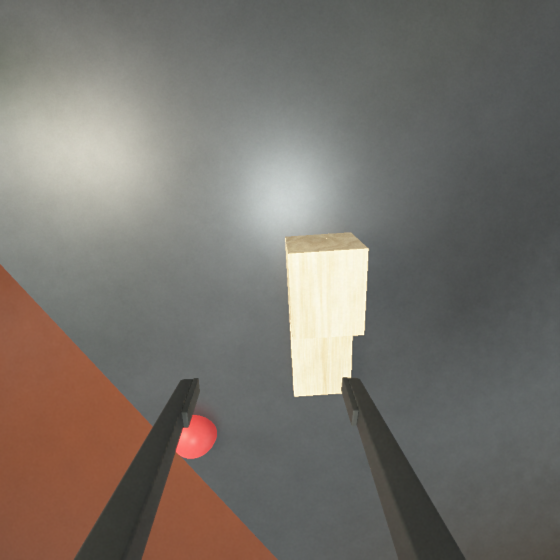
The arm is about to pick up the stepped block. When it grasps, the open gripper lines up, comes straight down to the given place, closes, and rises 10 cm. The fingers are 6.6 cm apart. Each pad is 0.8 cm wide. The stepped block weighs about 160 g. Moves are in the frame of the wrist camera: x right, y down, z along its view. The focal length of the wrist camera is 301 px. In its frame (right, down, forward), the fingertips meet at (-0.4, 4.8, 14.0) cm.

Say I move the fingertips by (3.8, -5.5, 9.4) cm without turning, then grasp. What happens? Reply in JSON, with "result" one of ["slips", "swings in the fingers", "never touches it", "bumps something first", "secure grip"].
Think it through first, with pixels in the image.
Open fingertips: (280, 271) and (365, 271)
Their height above the table: 2.7 cm
Way in: clear.
The fingers overlap it by 2.2 cm from their tips.
Width at the pads: 5.5 cm
Once gripped, the pads press on it about 5° from head-on.
Weight: about 160 g
Center of mass: (322, 306), 3.3 cm horizontally from the middle of where it's gripped
The pads can hold that.
Answer: {"result": "secure grip"}

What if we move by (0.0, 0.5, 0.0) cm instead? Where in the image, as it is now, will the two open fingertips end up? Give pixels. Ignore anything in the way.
(199, 395) and (341, 394)

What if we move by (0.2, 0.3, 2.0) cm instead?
(212, 376) and (337, 375)
